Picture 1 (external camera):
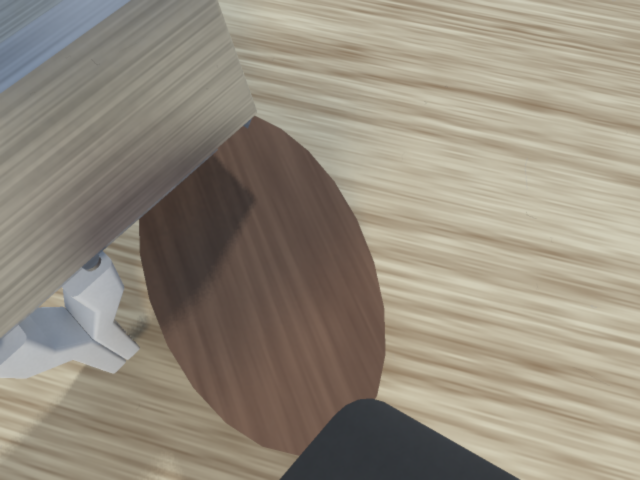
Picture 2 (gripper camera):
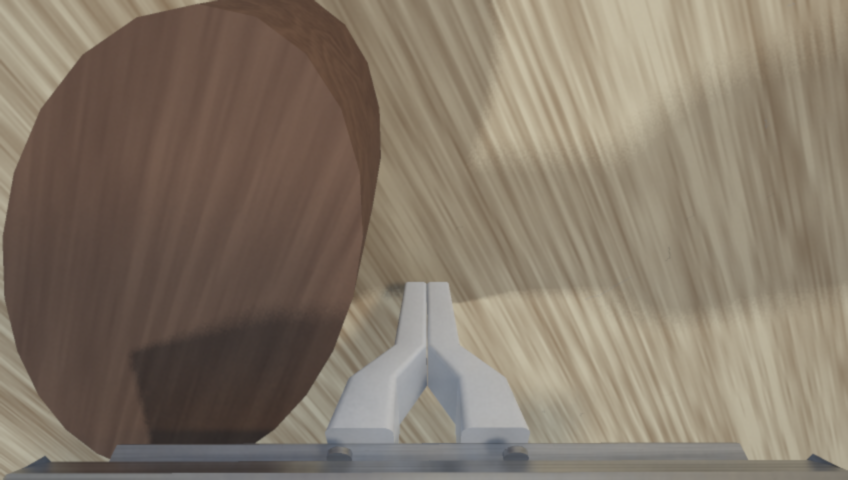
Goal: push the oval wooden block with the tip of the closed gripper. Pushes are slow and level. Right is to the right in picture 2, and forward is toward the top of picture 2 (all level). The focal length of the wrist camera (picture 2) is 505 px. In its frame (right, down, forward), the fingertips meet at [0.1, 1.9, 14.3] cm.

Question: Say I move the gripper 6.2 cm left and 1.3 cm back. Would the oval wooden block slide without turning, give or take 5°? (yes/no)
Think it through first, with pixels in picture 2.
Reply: The push goes from [426, 305] to [217, 340].
In picture 2, it goes mostly left.
The center of mass is at [218, 244]. Projected to the push's height, it's at [235, 221].
The push's line passes below the center of mass.
Pushing left, below the center of mass, turns it clockwise.
Answer: no

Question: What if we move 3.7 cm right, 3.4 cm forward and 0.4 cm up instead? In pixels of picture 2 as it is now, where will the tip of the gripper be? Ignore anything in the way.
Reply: [580, 200]
